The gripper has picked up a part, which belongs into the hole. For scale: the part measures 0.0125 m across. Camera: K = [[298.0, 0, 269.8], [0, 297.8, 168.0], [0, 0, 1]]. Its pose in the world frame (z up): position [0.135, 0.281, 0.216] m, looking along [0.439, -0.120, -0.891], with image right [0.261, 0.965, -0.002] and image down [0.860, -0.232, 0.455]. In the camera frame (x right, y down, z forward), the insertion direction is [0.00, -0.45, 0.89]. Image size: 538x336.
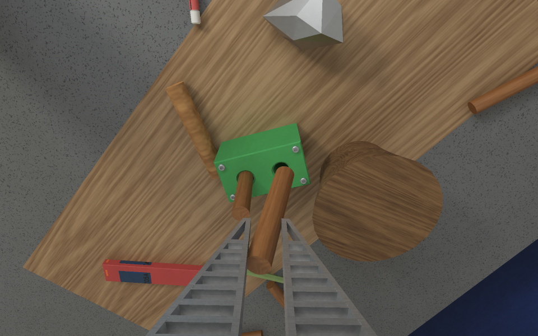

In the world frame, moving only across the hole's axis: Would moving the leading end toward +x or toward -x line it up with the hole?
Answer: +x
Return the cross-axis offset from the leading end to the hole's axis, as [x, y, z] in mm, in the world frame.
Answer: [19.9, -6.0, 0.0]
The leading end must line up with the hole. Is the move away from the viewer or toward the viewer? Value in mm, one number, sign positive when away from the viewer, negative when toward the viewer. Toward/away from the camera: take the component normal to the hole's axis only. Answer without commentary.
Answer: 20.6
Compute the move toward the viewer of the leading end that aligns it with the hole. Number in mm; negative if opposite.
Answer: -20.6
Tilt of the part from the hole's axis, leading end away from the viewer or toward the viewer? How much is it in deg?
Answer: Toward, 5°
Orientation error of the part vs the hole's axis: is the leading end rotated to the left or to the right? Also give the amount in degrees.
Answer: Right, 12°
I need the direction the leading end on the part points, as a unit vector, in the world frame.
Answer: [-0.04, 0.22, -0.97]
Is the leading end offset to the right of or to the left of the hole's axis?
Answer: Right
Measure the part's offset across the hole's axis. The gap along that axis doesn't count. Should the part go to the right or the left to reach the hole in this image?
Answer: The left
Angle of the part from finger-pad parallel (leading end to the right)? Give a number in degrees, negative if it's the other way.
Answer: 11
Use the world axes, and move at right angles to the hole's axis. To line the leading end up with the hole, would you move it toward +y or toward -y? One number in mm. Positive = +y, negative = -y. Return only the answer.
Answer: -6.0
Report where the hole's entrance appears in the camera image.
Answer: [281, 170]
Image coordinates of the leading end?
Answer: [284, 174]
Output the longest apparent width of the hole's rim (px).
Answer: 16 px
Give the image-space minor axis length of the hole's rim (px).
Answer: 14 px
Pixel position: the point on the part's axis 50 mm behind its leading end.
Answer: [269, 226]
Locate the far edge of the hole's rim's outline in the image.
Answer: [281, 177]
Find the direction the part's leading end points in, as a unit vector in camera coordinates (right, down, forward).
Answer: [0.20, -0.53, 0.82]
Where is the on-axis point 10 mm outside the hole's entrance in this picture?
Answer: [281, 176]
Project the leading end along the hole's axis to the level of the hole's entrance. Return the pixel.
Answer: [282, 147]
